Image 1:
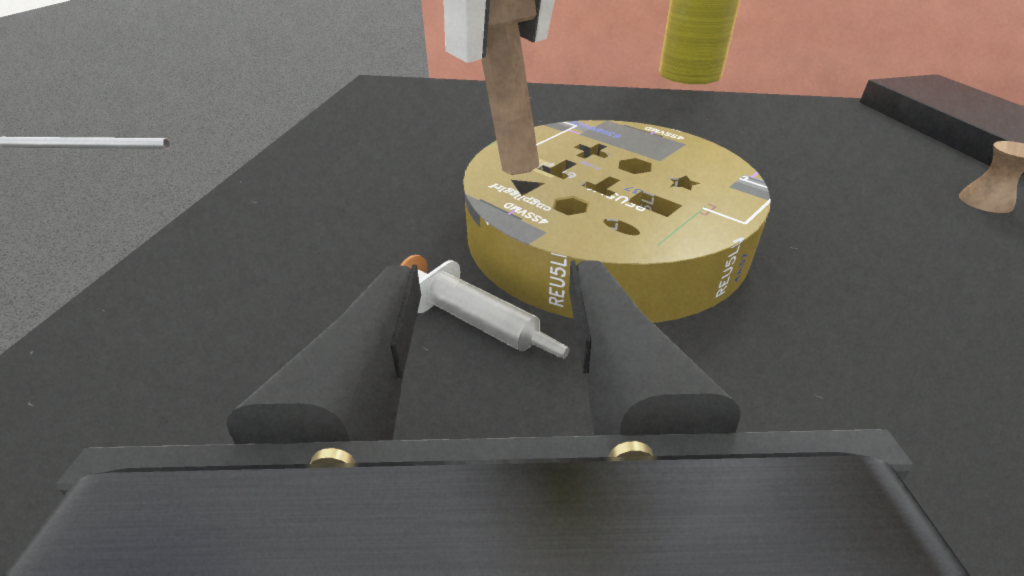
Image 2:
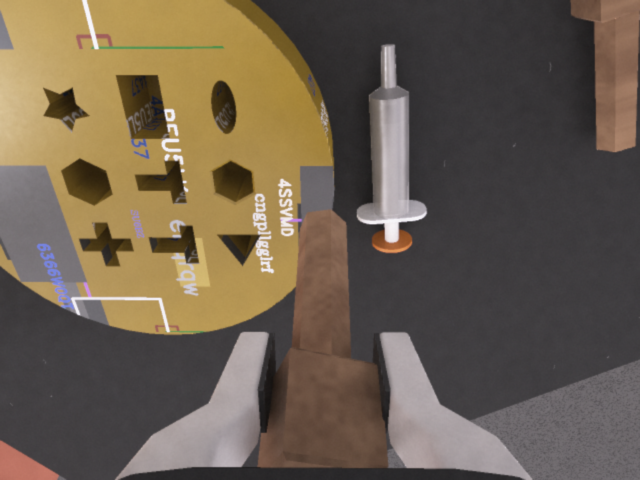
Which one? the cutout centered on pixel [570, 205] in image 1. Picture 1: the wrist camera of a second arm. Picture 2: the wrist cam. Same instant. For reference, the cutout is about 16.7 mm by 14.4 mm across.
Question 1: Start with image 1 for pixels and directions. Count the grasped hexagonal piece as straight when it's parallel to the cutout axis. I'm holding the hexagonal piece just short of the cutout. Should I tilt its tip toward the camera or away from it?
Away from the camera.
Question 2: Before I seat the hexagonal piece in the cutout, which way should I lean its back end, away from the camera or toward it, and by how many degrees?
Toward the camera, by 8.7 degrees.
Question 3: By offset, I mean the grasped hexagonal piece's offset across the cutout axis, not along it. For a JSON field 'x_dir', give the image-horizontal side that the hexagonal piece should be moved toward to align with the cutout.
right
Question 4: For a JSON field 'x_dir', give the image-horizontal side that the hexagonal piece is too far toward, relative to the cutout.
left
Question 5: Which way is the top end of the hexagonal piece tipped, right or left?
It's tipped left.
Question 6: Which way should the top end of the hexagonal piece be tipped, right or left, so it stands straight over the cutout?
It should be tipped right.
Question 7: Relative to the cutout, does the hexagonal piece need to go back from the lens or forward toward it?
Back from the lens, 25.8 mm.
